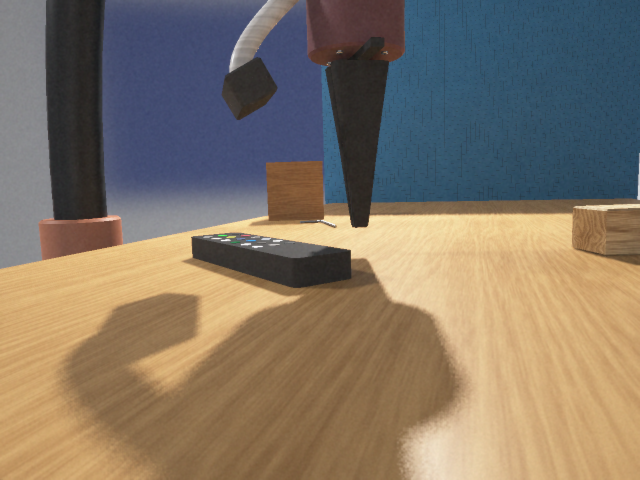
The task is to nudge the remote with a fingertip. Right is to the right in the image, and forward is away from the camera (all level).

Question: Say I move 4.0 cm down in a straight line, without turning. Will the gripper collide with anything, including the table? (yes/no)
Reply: yes
